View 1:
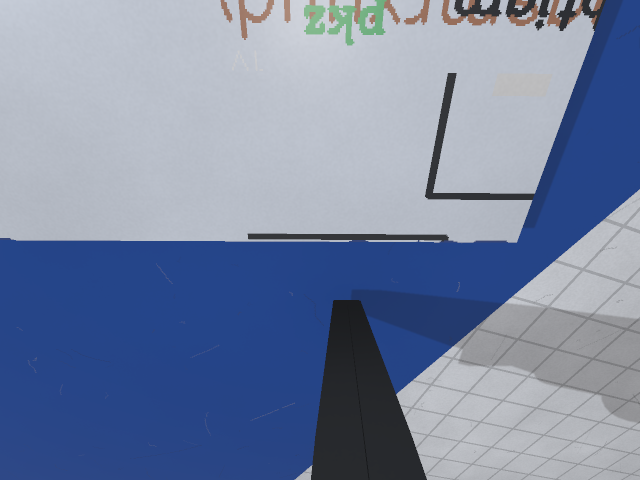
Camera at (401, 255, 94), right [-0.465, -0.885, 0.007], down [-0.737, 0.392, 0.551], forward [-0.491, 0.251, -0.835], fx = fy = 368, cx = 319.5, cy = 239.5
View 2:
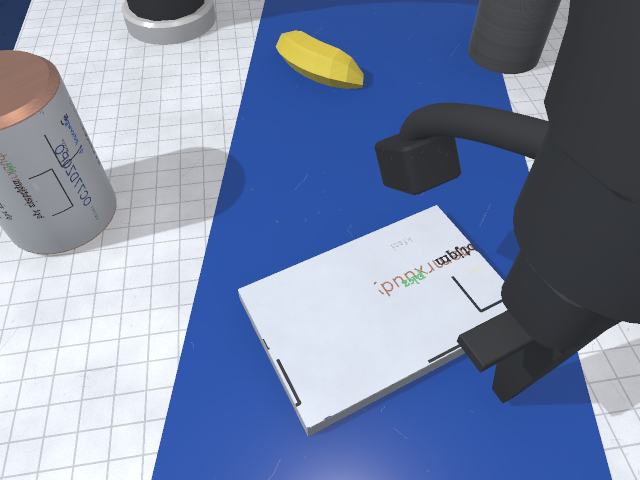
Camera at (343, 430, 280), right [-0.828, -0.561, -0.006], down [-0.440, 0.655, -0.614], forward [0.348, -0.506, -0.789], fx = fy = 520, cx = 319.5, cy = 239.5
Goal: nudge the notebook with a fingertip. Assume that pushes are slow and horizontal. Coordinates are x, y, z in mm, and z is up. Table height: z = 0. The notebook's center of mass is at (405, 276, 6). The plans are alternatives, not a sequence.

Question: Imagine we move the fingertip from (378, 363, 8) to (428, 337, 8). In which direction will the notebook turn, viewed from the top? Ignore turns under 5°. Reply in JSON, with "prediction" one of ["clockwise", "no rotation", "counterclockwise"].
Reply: {"prediction": "clockwise"}

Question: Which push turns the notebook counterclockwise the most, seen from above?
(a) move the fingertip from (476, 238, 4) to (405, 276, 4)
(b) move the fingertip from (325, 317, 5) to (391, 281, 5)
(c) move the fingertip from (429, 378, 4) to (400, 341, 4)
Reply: (c)

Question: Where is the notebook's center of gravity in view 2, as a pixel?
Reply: (380, 305)

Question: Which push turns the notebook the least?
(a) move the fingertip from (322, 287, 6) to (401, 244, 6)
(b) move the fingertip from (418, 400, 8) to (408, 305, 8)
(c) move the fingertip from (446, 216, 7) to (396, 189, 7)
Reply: (b)

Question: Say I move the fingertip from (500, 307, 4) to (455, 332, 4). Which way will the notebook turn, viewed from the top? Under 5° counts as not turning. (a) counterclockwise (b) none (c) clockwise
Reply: a

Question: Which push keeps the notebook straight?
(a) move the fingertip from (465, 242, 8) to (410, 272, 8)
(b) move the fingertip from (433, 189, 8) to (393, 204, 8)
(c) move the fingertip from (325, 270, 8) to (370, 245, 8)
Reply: (a)

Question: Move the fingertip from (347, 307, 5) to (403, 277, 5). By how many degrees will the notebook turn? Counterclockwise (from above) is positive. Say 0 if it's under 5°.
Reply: 0
